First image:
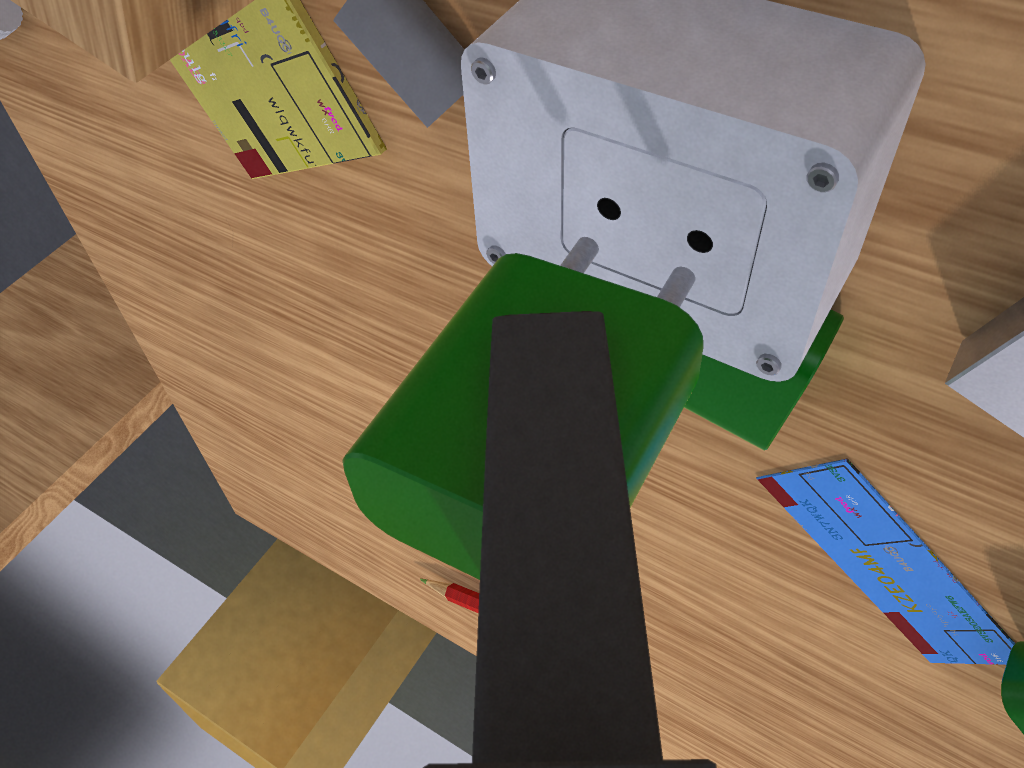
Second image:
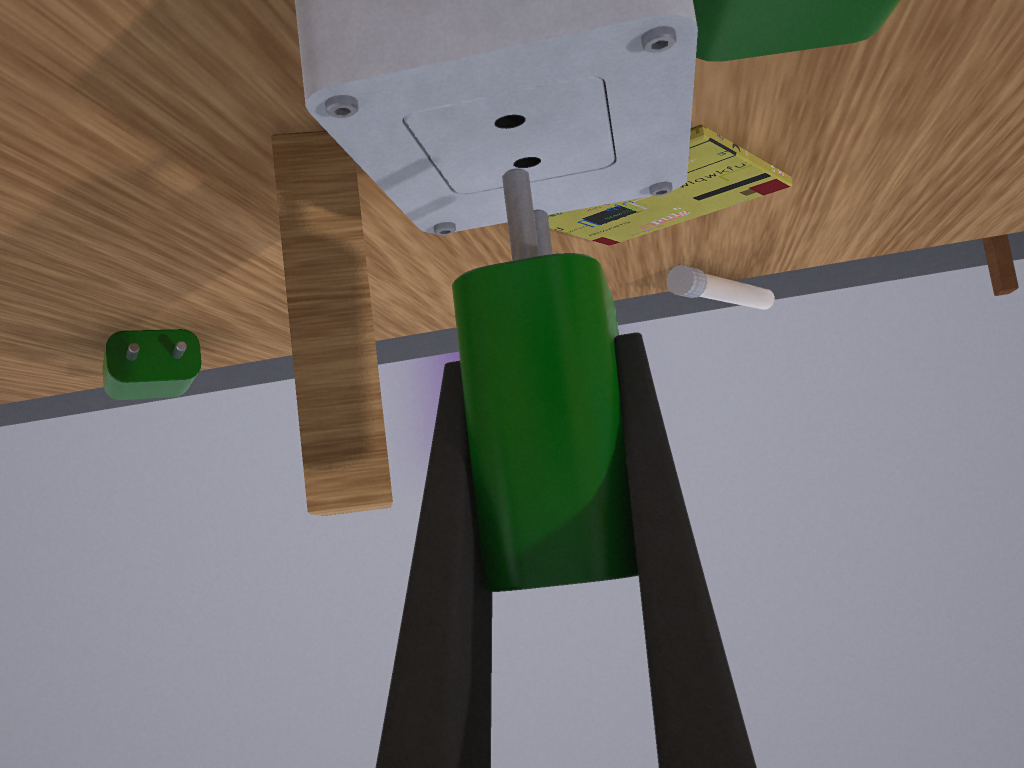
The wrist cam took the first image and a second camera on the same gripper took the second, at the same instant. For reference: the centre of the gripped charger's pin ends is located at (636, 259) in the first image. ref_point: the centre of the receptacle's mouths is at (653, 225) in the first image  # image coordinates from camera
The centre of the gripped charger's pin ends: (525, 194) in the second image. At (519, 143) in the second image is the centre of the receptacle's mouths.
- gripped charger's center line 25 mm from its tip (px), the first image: (576, 351)
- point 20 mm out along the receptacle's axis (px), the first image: (603, 291)
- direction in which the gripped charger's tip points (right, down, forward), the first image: [0.49, -0.70, 0.53]
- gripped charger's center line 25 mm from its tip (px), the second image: (543, 334)
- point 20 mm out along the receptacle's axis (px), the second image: (534, 253)
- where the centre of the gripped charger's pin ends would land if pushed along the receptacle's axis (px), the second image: (518, 140)
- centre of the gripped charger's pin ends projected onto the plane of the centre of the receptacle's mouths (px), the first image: (659, 227)

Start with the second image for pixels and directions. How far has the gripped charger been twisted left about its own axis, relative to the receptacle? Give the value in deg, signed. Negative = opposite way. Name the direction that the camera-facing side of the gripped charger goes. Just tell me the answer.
2

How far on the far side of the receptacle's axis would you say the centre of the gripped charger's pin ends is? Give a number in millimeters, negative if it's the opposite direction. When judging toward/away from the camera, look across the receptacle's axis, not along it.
-1

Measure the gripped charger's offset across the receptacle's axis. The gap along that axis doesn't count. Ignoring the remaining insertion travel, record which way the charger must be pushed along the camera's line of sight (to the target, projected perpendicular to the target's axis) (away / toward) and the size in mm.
Away, 1 mm

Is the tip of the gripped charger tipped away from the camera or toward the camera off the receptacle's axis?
away

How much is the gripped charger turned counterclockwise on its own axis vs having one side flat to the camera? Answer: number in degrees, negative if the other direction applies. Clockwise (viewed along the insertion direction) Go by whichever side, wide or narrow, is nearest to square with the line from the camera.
8

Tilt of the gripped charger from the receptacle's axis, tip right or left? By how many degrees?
right, 1°

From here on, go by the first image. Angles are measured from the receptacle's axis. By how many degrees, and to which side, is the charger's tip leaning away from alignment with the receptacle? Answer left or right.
3 degrees, left

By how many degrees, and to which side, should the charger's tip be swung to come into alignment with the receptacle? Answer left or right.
3 degrees, right
